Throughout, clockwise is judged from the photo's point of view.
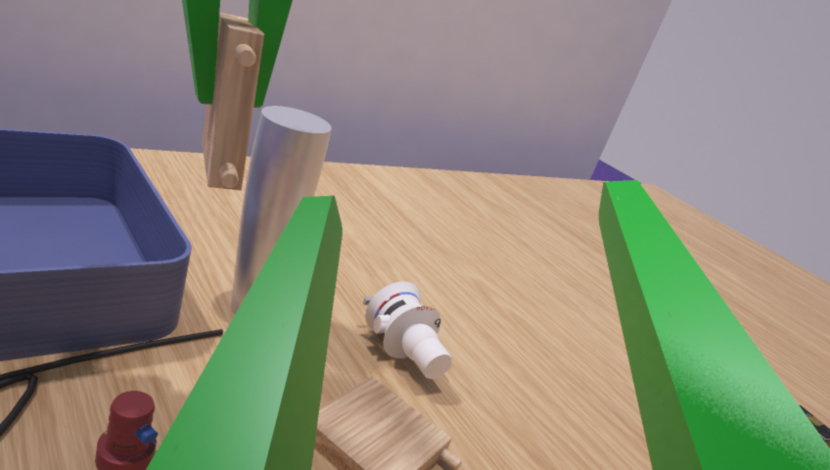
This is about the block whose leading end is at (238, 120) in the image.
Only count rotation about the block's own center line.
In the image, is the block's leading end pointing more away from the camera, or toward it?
Toward
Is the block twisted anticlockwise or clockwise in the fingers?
Clockwise
